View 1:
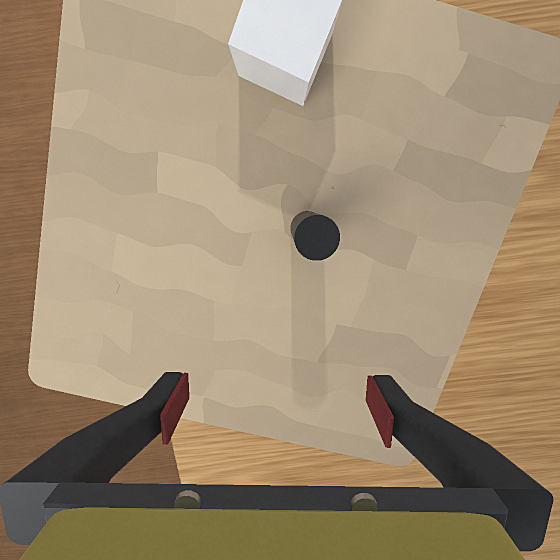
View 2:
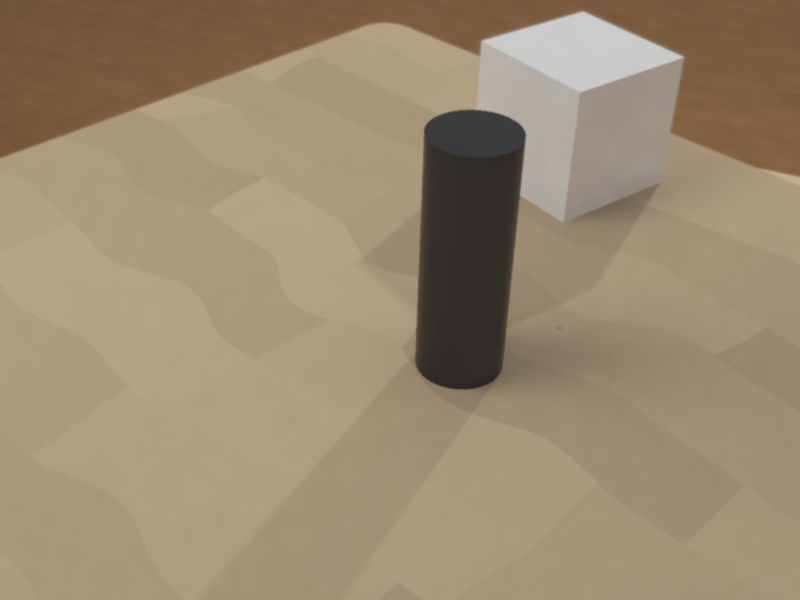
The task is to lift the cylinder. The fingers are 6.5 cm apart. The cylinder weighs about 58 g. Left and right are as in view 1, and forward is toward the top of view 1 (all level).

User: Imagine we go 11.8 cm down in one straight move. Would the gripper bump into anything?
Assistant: No
